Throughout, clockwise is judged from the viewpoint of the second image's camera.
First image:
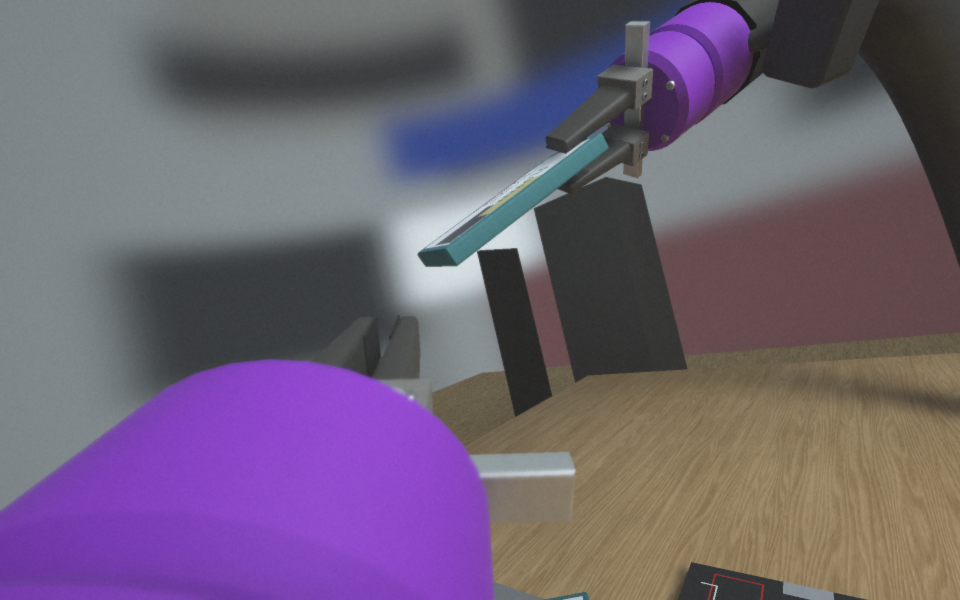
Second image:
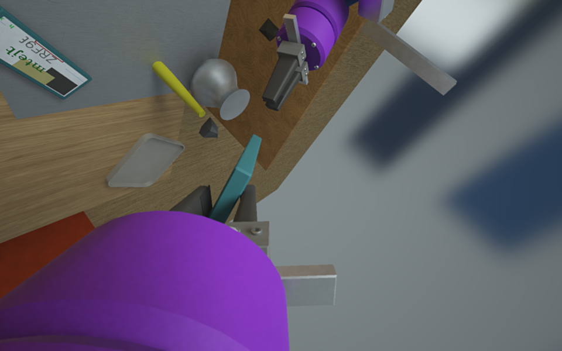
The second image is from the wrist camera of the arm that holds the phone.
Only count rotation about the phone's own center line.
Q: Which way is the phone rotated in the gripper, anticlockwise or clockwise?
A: clockwise
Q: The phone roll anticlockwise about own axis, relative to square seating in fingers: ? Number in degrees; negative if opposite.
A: -30.9
